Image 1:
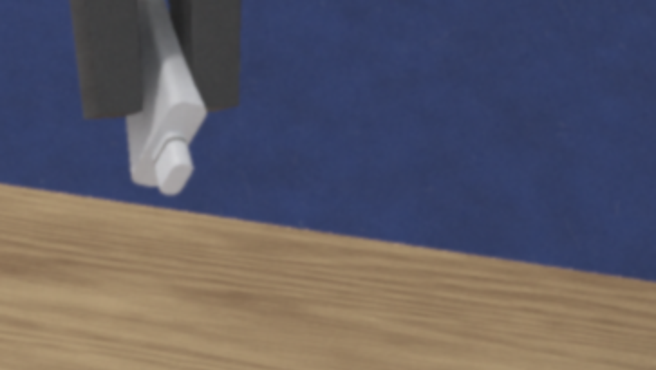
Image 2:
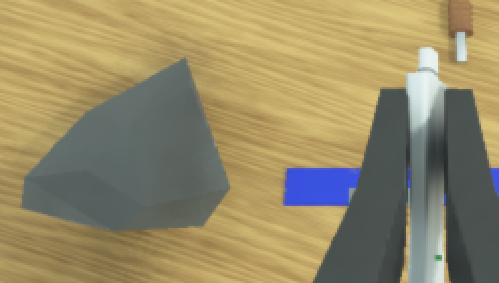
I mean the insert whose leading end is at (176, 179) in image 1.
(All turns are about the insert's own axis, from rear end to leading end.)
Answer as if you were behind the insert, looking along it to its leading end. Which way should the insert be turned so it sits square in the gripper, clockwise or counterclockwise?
clockwise
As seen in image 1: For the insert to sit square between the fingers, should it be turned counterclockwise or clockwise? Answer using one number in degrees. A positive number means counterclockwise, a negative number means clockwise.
19
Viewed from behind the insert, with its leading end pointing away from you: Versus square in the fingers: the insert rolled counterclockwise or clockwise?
counterclockwise
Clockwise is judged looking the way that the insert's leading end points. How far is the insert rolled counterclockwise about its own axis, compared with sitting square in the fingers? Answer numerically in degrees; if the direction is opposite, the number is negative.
19
